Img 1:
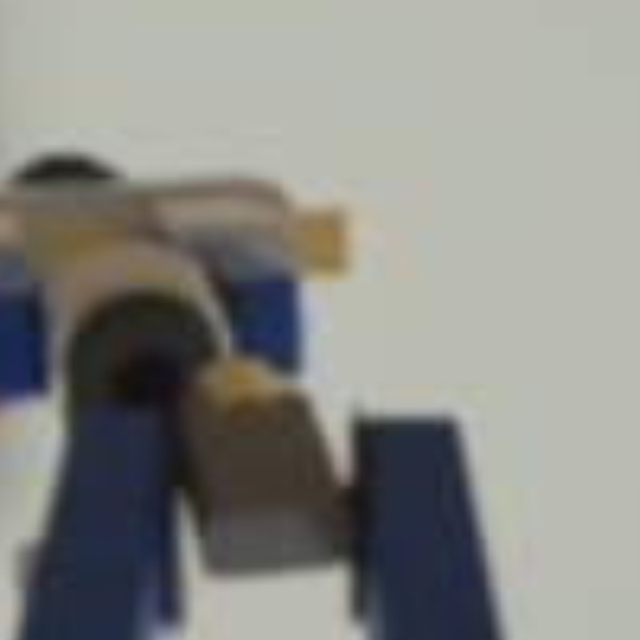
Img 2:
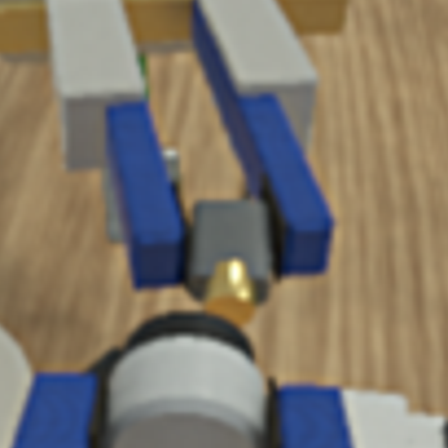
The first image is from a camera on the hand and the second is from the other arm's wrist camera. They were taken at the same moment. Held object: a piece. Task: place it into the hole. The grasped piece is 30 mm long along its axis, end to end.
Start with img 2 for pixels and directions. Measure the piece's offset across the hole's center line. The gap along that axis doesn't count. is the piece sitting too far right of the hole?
yes
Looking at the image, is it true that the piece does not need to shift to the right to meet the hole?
Yes
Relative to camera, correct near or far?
Near
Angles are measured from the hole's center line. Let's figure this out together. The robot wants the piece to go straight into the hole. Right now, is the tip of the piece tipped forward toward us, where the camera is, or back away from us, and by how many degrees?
Back away from us, 6 degrees.
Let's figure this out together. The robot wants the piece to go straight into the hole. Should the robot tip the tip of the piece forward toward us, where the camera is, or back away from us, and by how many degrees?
Forward toward us, 6 degrees.
